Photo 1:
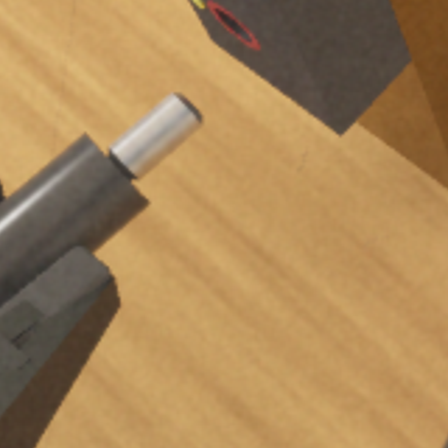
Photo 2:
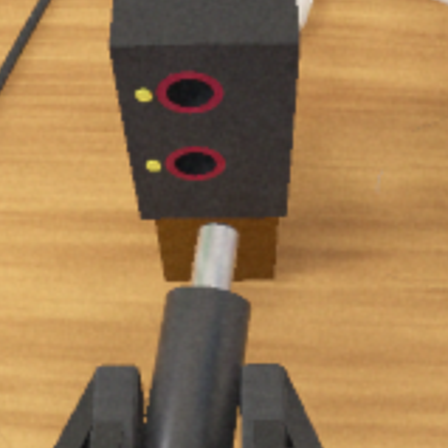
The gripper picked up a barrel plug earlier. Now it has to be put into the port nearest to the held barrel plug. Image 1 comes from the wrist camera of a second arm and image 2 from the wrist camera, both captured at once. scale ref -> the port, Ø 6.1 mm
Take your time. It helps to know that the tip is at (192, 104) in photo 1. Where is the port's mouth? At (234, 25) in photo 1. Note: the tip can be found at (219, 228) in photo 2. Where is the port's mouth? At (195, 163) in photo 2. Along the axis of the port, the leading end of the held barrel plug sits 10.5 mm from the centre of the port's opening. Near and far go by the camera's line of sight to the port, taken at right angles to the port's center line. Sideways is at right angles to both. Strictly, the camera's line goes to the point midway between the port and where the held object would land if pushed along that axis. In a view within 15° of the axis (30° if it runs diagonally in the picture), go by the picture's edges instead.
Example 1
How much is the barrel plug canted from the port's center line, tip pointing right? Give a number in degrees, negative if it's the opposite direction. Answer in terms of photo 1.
5
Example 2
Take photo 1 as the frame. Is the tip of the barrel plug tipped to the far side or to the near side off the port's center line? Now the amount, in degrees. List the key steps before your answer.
If it were straight, the barrel plug would be seen about 81° from end-on
It's seen about 88° from end-on
Its tail end leans 88 - 81 = 7° to the far side, so its tip points to the near side
Answer: Near side, 7°
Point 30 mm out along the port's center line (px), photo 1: (49, 212)
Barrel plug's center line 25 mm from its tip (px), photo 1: (20, 251)
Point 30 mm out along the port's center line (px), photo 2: (193, 362)
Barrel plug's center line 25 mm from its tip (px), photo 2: (193, 405)
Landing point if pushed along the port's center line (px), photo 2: (219, 164)
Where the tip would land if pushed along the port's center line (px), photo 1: (254, 41)
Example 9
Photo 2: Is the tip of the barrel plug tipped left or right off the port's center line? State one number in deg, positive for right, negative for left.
8
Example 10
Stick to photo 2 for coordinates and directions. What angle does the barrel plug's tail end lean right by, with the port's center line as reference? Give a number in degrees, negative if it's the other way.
-8
